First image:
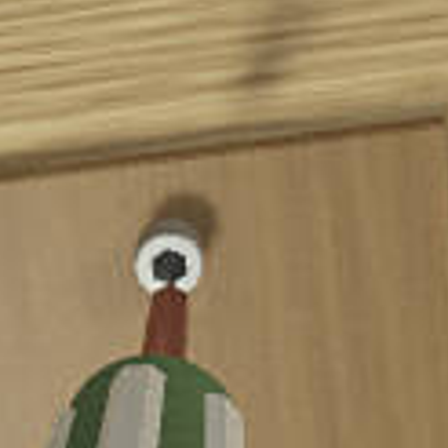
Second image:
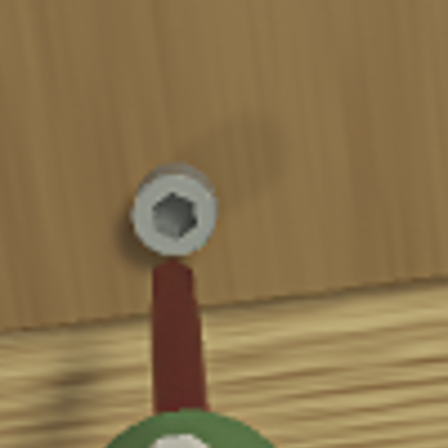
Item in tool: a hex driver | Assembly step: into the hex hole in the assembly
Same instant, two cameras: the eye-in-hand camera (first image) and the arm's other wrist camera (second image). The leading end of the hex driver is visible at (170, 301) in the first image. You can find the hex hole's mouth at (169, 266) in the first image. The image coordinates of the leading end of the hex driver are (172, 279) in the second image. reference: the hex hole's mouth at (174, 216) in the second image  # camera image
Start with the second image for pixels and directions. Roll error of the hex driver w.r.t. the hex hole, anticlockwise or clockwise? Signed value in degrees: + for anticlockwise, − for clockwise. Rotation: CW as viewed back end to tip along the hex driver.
-7.5
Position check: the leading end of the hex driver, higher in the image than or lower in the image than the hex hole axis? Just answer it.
lower
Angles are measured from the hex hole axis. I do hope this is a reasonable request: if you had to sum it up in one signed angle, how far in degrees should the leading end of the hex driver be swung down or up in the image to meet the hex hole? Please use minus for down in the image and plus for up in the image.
-5.6°
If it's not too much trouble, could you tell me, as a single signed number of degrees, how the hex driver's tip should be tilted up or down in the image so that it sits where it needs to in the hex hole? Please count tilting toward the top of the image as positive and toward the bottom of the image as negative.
-5.6°
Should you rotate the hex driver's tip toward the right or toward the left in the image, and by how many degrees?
Toward the right, 3.1°
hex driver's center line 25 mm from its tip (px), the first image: (163, 352)
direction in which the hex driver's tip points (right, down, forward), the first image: [0.05, -0.23, 0.97]
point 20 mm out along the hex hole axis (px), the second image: (169, 255)
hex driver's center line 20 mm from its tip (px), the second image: (176, 346)
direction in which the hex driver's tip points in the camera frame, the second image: [-0.05, -0.40, 0.91]
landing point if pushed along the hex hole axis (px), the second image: (177, 235)
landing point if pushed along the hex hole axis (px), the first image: (167, 251)
